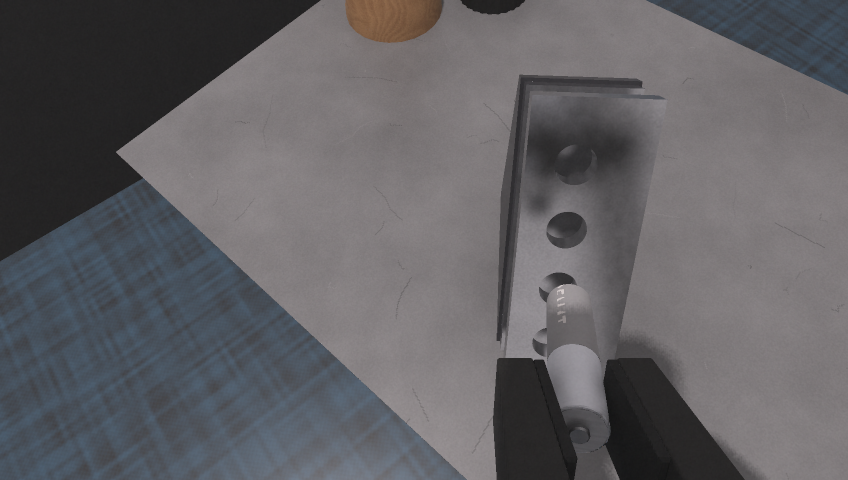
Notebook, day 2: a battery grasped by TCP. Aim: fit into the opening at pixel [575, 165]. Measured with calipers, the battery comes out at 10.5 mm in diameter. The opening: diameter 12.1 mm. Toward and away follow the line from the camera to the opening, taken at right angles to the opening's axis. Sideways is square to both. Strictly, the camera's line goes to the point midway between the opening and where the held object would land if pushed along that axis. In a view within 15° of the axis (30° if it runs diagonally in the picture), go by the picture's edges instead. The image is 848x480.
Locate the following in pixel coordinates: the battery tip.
(568, 302)

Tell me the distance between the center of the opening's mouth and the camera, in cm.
15.8 cm

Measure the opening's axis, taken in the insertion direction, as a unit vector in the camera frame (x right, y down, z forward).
[0.10, -0.40, 0.91]

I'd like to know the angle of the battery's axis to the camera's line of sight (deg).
30

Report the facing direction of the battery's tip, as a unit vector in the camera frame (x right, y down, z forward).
[0.21, -0.39, 0.90]

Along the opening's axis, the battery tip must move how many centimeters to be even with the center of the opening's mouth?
3.6 cm

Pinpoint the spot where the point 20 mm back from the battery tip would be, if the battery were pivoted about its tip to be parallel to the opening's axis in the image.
(583, 350)

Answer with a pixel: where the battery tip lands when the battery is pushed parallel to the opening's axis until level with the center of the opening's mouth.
(551, 243)

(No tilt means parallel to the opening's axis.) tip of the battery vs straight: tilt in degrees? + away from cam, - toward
+3°

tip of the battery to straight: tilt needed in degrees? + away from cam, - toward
-3°

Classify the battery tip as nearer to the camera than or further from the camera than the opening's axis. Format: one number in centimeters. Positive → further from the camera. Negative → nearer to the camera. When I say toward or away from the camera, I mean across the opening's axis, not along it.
2.0

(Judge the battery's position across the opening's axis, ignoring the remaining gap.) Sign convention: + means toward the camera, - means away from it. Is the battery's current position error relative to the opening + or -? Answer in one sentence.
The error is -.

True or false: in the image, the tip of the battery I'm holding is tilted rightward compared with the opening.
True
